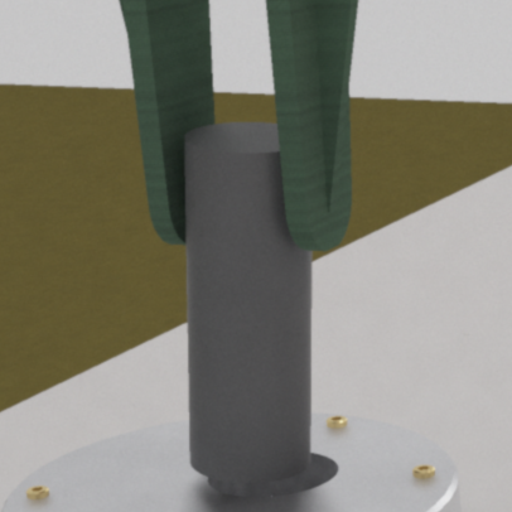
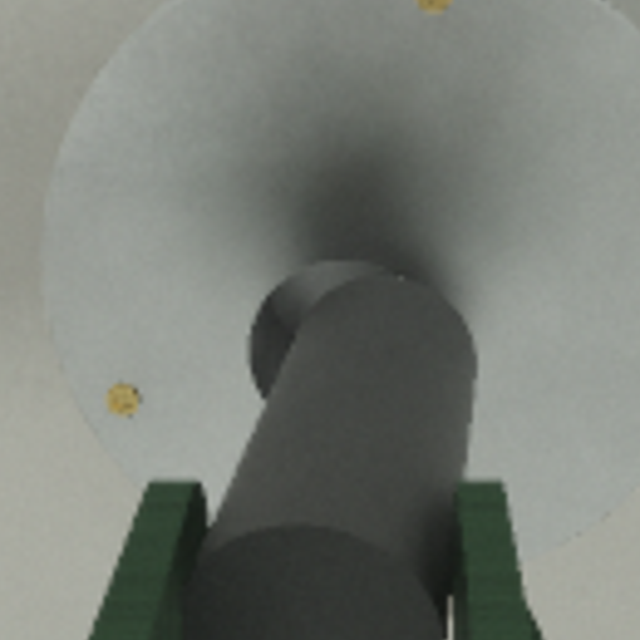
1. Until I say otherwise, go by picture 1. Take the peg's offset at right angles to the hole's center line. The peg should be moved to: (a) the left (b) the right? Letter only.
b
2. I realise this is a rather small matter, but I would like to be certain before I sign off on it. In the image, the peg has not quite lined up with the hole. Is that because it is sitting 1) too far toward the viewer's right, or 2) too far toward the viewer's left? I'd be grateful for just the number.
2
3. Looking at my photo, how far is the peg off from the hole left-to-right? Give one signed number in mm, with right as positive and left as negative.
-4.8 mm
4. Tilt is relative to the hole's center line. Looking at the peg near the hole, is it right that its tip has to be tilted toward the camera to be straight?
Yes
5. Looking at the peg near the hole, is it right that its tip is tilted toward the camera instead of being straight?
No
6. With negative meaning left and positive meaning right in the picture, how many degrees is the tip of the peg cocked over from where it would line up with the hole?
-5°
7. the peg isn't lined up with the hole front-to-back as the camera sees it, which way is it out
back, away from the camera
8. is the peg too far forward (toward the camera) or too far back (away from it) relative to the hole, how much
too far back, 3.0 mm
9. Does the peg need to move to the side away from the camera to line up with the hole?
No
